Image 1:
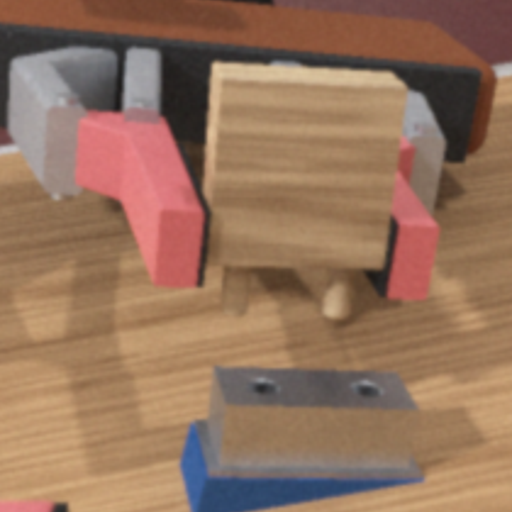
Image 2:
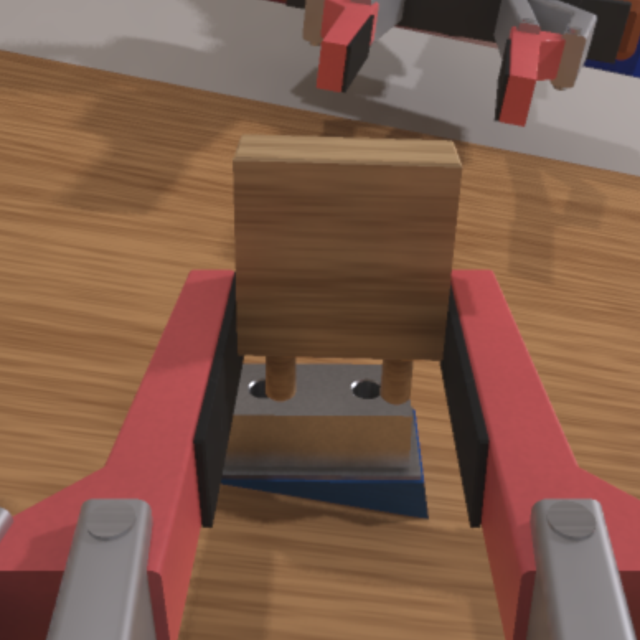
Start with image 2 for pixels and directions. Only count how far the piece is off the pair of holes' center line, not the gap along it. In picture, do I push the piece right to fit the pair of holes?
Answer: No
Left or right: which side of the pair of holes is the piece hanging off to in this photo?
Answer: right
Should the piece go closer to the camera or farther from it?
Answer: Farther
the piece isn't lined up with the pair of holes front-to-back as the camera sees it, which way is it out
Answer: forward, toward the camera
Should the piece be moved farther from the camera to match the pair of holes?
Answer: Yes
